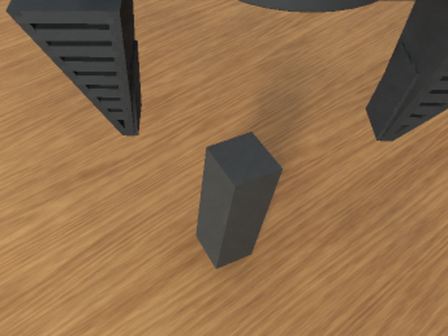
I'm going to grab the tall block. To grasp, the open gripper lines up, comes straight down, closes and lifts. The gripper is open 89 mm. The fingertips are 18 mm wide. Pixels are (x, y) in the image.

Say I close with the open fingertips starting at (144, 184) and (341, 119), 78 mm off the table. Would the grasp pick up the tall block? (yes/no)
no
